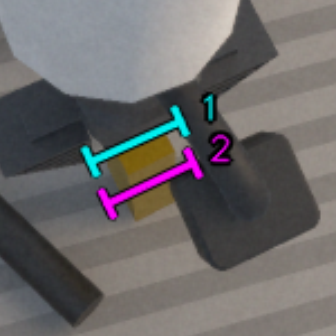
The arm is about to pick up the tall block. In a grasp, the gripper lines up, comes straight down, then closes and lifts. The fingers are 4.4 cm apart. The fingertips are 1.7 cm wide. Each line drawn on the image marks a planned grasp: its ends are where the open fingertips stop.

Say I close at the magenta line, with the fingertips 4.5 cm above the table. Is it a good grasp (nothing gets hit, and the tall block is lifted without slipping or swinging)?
Yes.
